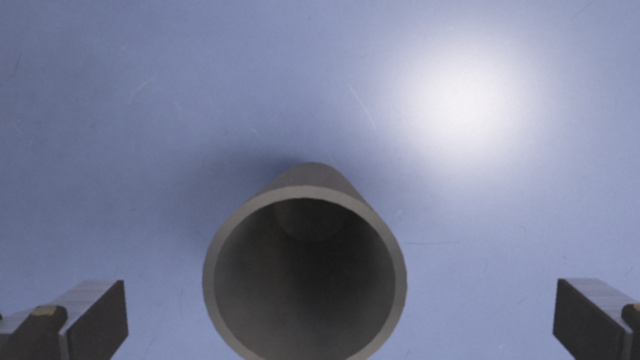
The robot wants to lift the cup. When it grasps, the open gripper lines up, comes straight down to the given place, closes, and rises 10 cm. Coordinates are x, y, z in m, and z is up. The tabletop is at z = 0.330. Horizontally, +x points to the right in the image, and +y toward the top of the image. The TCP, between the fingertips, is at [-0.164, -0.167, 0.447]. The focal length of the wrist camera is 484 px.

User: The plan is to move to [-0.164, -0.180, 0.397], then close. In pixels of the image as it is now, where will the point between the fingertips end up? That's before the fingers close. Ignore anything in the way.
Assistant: [335, 275]

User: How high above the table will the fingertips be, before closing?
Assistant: 0.067 m

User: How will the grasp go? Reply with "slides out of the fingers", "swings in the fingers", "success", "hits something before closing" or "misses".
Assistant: success

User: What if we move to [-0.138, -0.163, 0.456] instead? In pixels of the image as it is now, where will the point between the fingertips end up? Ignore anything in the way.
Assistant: [451, 308]

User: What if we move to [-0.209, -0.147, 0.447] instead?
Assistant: [160, 228]
